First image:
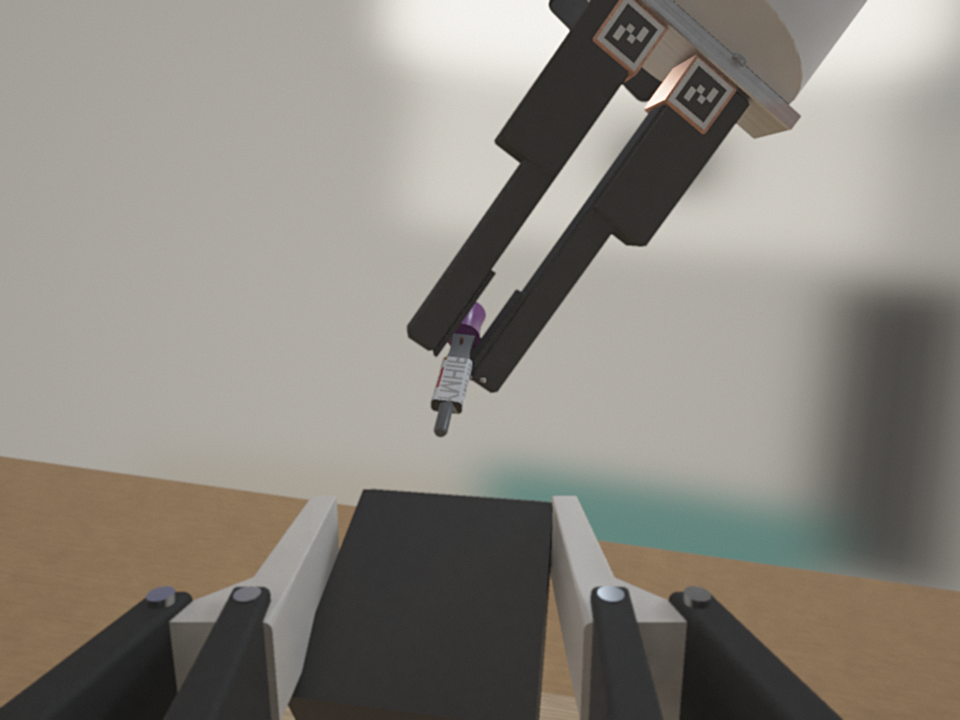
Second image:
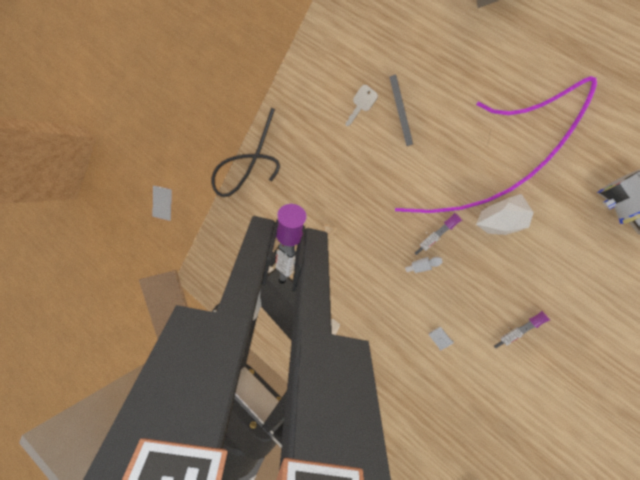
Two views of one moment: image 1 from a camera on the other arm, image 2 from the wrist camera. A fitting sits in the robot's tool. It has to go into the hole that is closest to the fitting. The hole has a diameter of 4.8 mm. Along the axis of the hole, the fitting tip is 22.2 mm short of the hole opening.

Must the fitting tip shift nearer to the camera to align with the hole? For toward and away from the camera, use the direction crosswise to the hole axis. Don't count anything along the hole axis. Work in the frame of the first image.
no

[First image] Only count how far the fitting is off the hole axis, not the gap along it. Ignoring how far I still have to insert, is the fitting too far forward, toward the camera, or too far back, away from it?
It's too far forward.

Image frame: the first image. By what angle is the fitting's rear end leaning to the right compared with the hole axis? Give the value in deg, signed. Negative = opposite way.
-1.7

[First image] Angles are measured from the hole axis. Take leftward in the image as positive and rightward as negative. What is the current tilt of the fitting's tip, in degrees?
-1.7°

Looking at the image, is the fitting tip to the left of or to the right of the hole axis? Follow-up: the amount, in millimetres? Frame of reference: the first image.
right, 3 mm

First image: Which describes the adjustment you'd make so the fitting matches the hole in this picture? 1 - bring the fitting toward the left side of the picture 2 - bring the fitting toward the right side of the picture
1
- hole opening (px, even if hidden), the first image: (407, 506)
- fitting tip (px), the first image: (440, 433)
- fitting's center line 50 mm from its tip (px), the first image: (464, 333)
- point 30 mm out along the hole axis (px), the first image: (431, 428)
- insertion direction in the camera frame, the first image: [-0.15, 0.60, -0.78]
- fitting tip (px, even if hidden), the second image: (283, 277)
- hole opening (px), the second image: (282, 280)
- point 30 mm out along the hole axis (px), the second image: (286, 259)
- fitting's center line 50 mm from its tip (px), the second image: (289, 231)
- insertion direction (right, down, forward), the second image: [-0.17, 0.48, 0.86]
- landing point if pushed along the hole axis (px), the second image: (280, 291)
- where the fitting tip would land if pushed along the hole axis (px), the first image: (422, 492)
